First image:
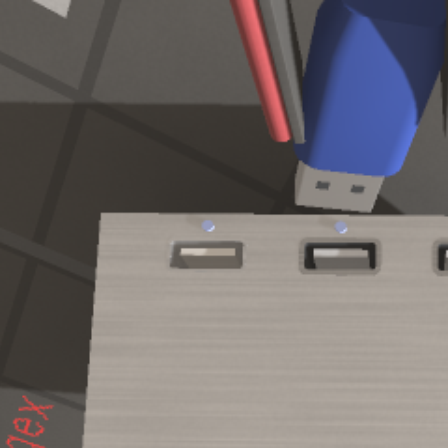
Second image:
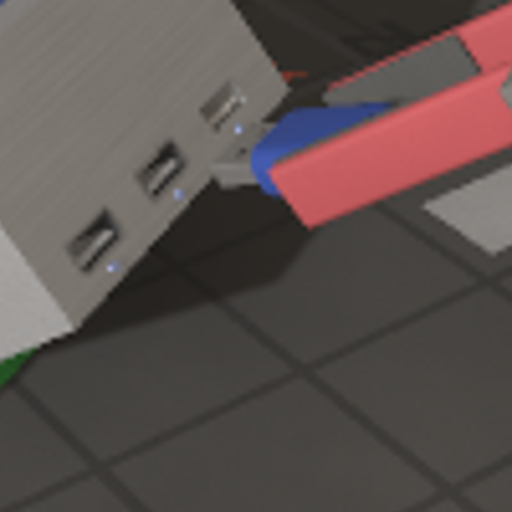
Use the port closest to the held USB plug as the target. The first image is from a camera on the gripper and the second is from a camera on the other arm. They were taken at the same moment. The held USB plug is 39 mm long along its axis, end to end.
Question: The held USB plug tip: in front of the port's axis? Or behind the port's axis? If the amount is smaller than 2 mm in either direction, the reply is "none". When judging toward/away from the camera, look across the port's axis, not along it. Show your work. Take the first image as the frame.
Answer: The first image: tip at (332, 197), port at (340, 256)
The second image: tip at (236, 155), port at (162, 169)
Let g be the gap along the axis, d the offset away from the first image's camera, and s the offset to the right in the first image
s ≈ 0.7 mm
In the first image it looks 9.0 mm out along the axis: 0.39 g + 0.92 d - 0.01 s = 9.0
In the second image it looks 12.4 mm out along the axis: 0.75 g + 0.3 d - 0.59 s = 12.4
Solving: g = 15.9 mm, d = 3.1 mm
Answer: behind
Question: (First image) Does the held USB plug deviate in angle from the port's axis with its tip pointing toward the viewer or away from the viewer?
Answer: toward
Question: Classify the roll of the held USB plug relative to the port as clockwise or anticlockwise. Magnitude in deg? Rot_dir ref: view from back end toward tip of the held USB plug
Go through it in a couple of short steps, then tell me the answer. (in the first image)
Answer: Across its tip, its midline runs from (294, 193) to (370, 201)
Matched to the port, that would run from (294, 191) to (370, 203)
So it's rolled about 3° anticlockwise
Answer: 3 degrees anticlockwise
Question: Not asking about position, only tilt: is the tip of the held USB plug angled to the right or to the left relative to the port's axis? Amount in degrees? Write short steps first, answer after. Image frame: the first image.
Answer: Tip at (332, 197)
30 mm back along its center line: (376, 53)
If it were straight, that would be at (310, 82)
The difference has a component of 70.6 px to the right
At about 8.12 px/mm, that's 70.6 / 8.12 = 8.7 mm
Its back end leans asin(8.7 / 30) = 17° that way, so its tip points to the left
Answer: 17 degrees left
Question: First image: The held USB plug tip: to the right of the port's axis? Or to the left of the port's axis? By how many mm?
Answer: 0.7 mm right
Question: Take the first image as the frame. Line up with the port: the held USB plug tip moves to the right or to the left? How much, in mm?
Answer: 0.7 mm left
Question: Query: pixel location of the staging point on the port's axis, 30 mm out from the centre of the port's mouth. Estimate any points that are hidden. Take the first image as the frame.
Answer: (322, 170)
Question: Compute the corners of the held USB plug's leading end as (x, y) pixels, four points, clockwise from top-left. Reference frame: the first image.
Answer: (294, 181), (369, 189), (370, 213), (294, 205)
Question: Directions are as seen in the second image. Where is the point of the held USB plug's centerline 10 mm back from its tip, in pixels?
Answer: (275, 152)
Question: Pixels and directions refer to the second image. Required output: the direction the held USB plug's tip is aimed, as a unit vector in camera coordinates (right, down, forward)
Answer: [-0.69, 0.02, 0.72]
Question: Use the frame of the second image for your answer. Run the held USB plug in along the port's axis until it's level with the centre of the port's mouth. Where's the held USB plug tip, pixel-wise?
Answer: (171, 184)
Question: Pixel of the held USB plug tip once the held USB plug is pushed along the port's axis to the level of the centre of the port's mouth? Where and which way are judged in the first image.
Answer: (341, 239)
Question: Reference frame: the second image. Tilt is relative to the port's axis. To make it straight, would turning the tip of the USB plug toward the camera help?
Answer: Yes
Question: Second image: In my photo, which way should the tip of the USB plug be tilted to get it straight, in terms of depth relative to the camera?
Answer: Toward the camera
